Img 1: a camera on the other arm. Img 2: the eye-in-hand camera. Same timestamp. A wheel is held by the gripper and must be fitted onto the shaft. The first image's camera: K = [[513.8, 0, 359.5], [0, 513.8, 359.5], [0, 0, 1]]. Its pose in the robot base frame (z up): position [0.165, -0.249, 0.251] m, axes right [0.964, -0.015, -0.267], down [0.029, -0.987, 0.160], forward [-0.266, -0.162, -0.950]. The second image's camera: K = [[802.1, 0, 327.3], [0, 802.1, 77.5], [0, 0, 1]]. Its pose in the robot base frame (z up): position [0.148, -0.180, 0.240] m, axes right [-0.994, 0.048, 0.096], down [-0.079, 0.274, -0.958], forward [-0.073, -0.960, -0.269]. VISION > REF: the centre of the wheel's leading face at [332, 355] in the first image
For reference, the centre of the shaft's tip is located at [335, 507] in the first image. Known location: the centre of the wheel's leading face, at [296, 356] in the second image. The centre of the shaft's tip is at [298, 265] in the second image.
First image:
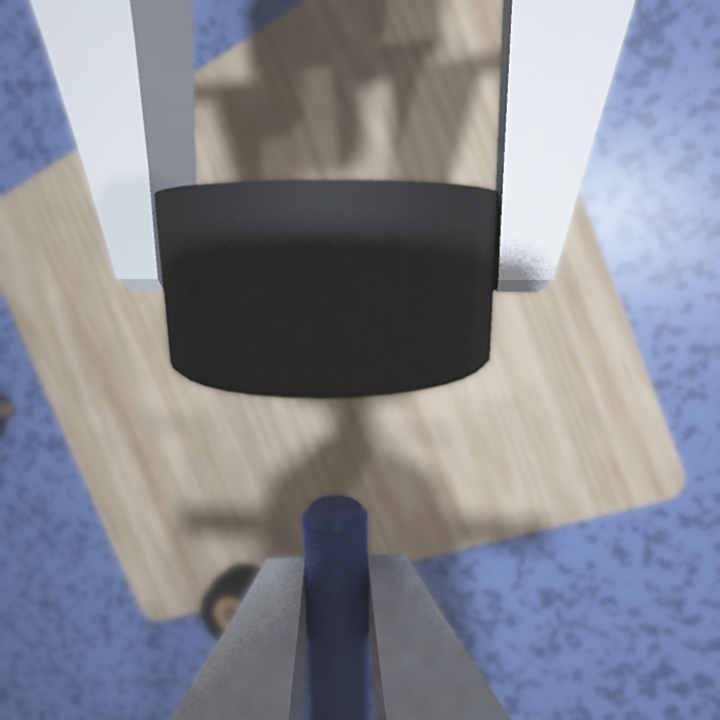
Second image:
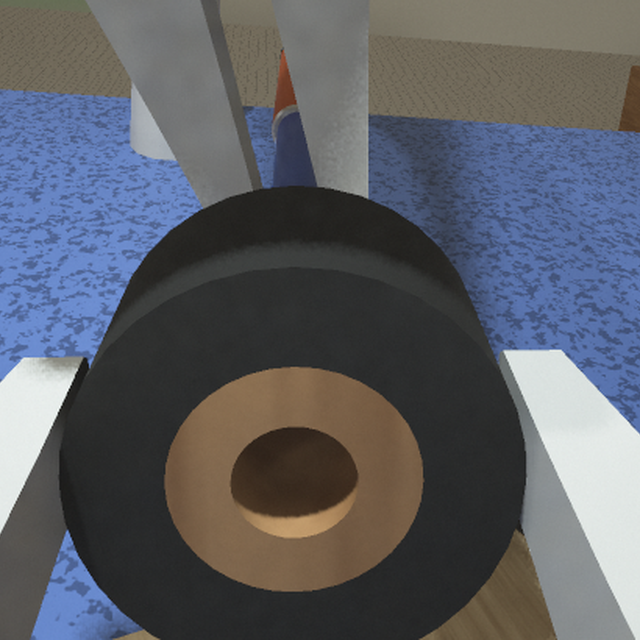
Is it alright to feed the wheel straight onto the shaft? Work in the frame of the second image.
Yes. It's lined up and straight, so guide it straight on.
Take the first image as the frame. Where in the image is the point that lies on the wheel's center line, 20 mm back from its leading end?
[329, 201]
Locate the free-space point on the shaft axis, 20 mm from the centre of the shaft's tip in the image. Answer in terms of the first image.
[332, 373]
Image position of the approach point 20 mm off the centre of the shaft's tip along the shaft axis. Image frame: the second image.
[297, 341]
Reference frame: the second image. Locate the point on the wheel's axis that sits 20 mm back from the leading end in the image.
[294, 480]
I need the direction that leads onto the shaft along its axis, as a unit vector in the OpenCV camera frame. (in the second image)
[-0.03, -0.22, 0.98]
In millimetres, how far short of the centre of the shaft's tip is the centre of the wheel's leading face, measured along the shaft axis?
22 mm
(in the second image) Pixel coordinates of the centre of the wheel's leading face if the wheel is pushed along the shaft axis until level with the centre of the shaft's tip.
[297, 267]
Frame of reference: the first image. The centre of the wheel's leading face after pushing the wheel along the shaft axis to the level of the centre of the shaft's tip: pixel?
[336, 506]
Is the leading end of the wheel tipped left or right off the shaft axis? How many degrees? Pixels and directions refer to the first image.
0 degrees
